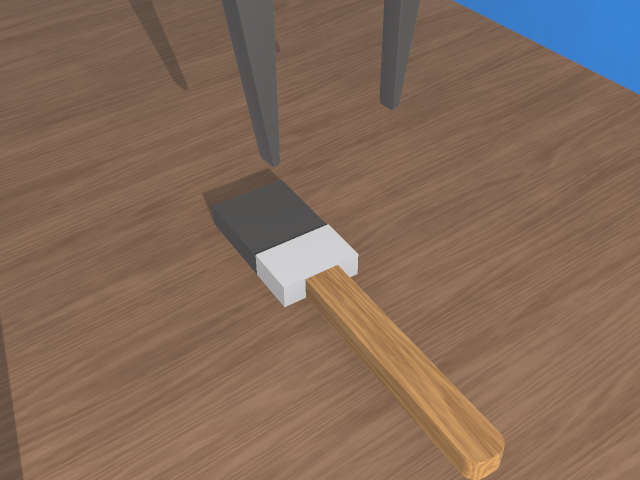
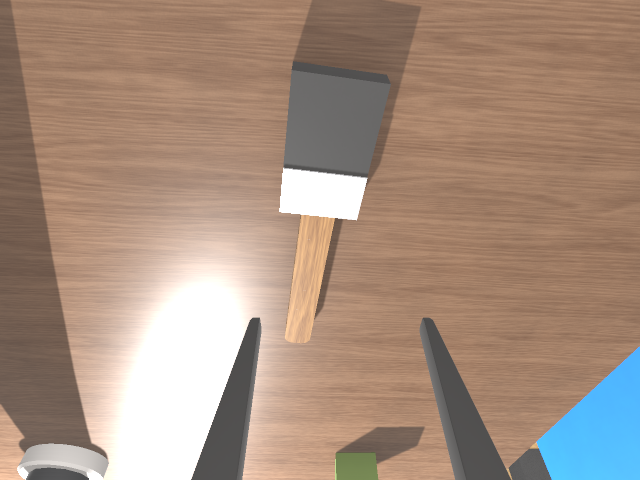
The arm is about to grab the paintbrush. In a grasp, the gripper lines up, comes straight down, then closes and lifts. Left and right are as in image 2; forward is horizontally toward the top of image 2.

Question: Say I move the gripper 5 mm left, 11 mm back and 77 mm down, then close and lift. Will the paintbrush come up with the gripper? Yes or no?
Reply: Yes

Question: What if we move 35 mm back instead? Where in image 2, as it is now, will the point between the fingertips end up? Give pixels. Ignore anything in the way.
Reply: (338, 372)

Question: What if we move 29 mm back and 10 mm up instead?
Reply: (339, 388)
